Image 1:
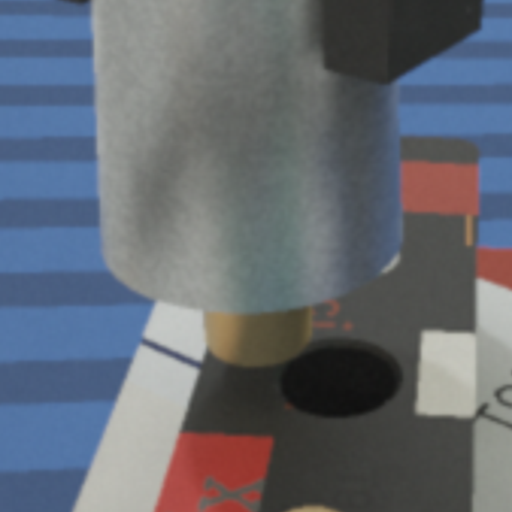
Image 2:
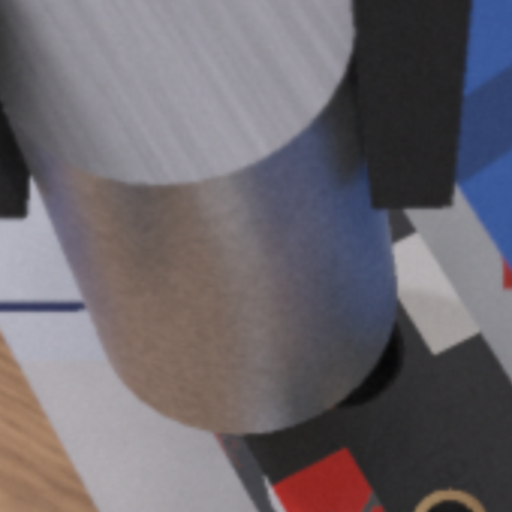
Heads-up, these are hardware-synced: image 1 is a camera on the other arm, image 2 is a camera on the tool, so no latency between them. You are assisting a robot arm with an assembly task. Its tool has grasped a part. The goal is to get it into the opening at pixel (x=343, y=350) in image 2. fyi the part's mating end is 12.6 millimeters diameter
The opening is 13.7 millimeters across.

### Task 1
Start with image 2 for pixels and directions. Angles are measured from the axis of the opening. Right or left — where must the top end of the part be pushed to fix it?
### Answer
It must be pushed to the right.
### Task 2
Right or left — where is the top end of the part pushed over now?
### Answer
It is pushed over to the left.
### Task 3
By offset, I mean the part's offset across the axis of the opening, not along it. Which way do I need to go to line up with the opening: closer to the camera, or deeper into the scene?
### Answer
Deeper into the scene.
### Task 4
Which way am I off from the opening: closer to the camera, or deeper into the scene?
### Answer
Closer to the camera.
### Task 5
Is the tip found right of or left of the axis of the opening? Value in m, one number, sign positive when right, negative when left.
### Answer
-0.0098
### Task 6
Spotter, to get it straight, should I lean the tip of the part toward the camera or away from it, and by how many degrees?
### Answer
Away from the camera, 2°
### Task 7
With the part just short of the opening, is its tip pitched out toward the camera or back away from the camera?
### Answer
Out toward the camera
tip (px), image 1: [258, 337]
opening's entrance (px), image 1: [338, 376]
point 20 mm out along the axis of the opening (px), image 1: [340, 231]
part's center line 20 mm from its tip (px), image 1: [253, 186]
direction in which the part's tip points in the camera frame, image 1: [-0.04, 0.90, 0.43]
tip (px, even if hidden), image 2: [263, 358]
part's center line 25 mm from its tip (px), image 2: [229, 235]
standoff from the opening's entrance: 0.0034 m
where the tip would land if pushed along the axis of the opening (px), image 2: [266, 371]
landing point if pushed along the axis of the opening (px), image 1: [259, 360]
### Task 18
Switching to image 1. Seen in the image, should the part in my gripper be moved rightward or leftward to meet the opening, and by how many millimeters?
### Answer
Rightward, 9.3 mm
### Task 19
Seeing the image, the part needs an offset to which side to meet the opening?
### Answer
The right
